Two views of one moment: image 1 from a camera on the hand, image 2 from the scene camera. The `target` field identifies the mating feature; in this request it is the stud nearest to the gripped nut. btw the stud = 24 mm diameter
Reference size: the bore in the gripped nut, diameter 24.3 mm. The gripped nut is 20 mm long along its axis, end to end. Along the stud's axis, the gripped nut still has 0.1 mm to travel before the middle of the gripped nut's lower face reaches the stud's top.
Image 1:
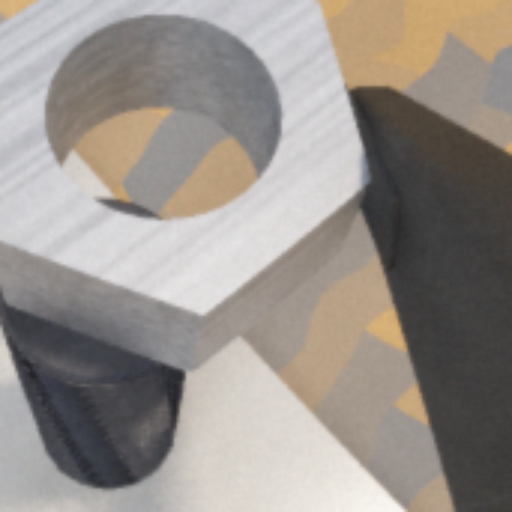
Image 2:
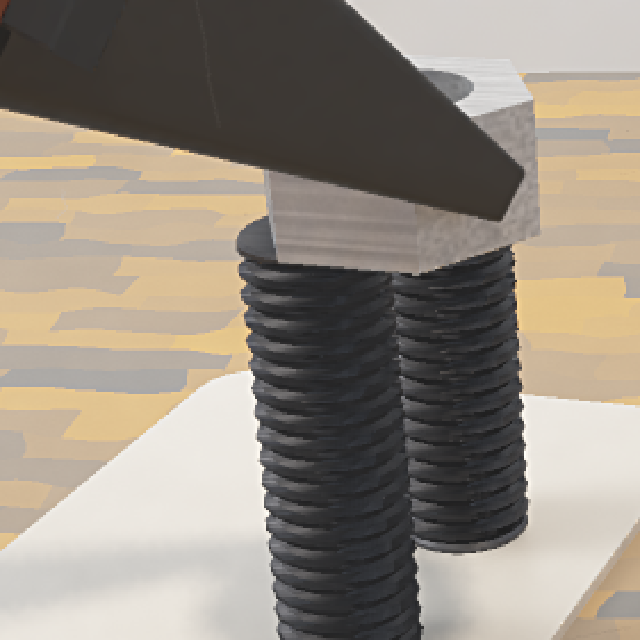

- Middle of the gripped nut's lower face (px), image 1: (158, 196)
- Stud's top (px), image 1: (97, 285)
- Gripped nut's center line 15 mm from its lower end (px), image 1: (162, 136)
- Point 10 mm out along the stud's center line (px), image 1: (94, 252)
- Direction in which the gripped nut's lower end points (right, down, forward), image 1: [-0.03, 0.58, 0.81]
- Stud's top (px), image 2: (312, 230)
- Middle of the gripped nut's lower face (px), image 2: (401, 225)
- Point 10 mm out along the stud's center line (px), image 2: (306, 165)
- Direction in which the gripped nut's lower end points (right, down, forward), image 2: [0.06, 0.89, 0.45]
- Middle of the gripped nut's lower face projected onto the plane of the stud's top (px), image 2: (401, 226)
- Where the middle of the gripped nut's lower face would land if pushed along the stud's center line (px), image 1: (158, 196)

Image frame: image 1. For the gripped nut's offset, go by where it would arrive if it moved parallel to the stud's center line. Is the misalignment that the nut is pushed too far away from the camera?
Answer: Yes

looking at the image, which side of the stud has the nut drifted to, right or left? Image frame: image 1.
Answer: right

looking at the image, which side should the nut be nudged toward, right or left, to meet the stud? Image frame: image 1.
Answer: left

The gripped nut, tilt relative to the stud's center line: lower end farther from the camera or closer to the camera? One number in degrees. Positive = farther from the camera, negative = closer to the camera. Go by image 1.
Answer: 0

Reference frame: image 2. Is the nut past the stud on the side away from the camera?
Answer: No

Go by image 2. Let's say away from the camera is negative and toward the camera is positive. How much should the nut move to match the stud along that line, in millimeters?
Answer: -2 mm
